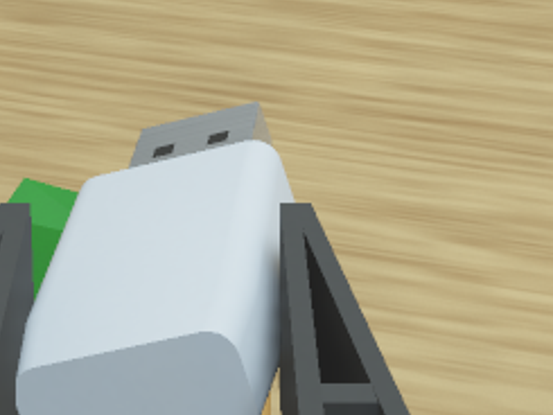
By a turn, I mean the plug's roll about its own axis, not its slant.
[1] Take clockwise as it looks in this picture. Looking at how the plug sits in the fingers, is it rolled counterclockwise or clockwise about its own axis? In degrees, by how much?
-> Counterclockwise, 17.9°
